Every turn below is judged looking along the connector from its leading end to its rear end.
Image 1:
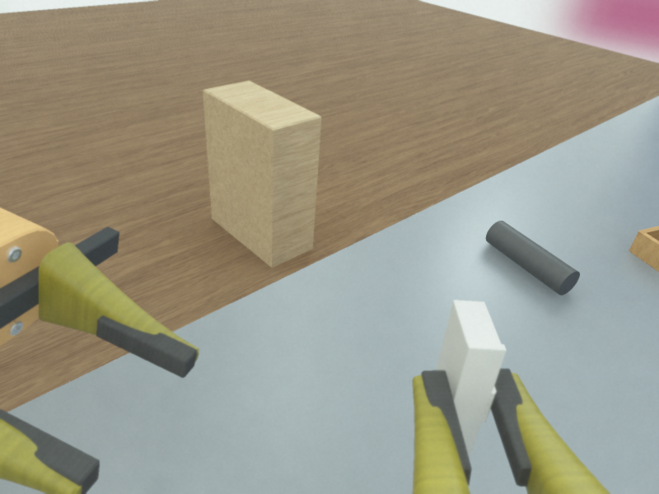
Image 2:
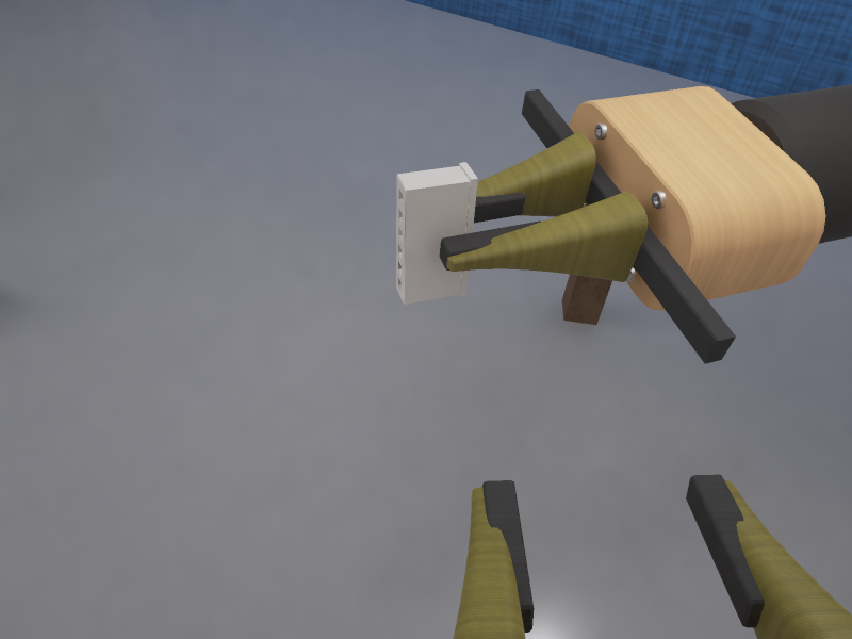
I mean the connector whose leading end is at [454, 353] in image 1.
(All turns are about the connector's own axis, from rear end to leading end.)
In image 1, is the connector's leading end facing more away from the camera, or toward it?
away
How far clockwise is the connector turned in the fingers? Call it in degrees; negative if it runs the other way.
-6
